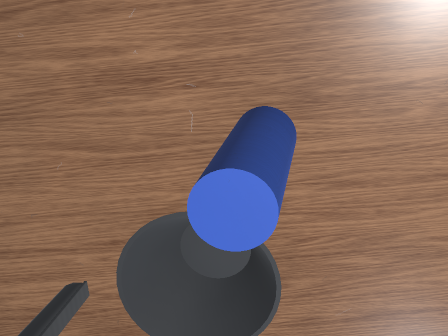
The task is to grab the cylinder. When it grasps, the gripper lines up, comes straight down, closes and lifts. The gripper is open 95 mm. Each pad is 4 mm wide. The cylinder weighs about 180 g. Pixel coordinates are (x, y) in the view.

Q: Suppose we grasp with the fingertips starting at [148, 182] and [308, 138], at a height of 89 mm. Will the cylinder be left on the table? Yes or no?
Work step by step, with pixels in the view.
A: Way in: clear.
The fingers overlap it by 30 mm from their tips.
They meet a corner or a slope.
That's too steep for friction to hold.
Answer: Yes
